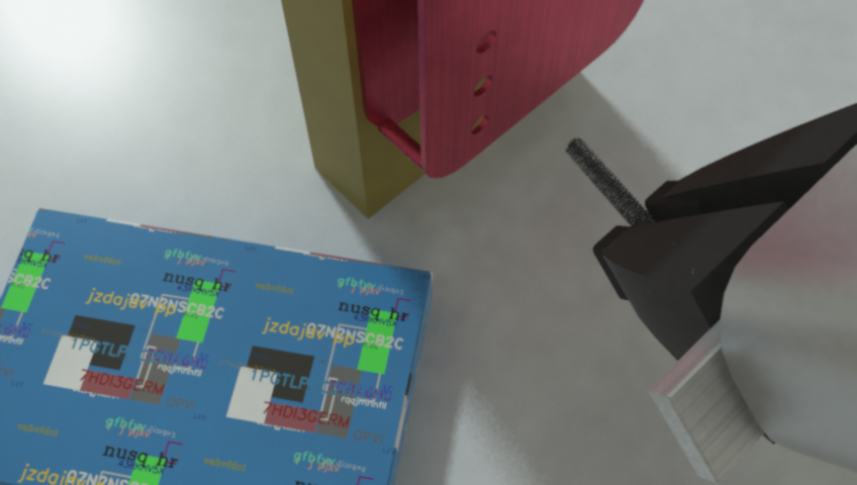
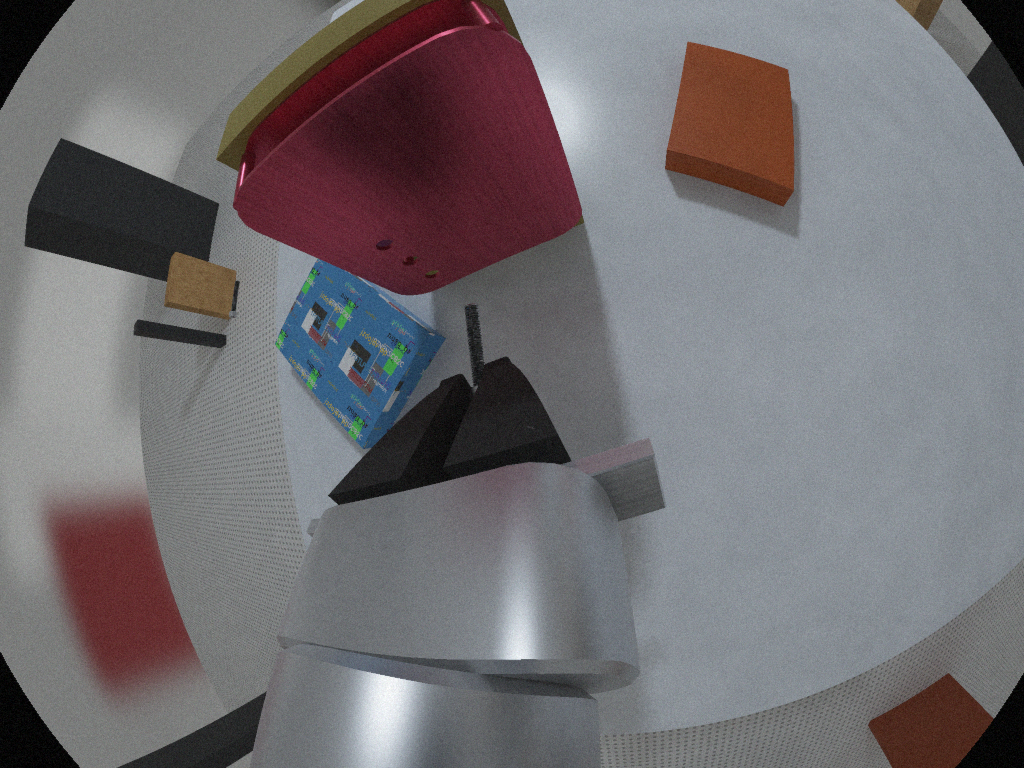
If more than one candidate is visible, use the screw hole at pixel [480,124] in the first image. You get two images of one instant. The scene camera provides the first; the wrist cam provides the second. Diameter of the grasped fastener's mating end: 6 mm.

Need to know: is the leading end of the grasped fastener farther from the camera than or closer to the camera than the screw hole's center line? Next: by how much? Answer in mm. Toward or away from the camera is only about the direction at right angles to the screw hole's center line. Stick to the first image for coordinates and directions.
6.1 mm farther
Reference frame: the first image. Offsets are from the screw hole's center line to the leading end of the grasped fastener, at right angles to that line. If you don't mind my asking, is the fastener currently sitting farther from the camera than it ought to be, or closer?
farther
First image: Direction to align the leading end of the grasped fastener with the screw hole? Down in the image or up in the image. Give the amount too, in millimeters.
12.1 mm down
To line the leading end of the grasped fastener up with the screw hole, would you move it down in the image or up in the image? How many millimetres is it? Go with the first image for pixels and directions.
12.1 mm down
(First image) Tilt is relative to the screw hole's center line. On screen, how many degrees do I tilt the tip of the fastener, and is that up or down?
8.1°, down
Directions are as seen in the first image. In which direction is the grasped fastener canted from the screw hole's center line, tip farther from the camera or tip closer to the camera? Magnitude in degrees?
5.3° farther
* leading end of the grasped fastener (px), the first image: [572, 144]
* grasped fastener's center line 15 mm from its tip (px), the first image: [607, 183]
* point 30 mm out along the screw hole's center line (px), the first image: [559, 193]
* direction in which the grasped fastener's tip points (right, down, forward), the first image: [-0.55, -0.73, 0.40]
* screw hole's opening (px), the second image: [432, 274]
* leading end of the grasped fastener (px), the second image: [471, 305]
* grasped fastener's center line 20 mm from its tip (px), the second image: [476, 353]
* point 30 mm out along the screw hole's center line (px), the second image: [448, 336]
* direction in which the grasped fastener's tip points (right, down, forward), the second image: [-0.13, -0.98, 0.12]
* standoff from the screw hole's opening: 21.9 mm
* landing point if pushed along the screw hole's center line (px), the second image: [458, 261]
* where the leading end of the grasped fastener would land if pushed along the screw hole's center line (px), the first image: [515, 96]
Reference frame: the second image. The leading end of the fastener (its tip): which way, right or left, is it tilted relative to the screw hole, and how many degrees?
Right, 9.2°
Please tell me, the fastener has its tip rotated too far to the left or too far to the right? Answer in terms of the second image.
Too far to the right.
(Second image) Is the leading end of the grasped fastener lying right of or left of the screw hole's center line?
right
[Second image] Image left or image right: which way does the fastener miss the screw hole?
Image right
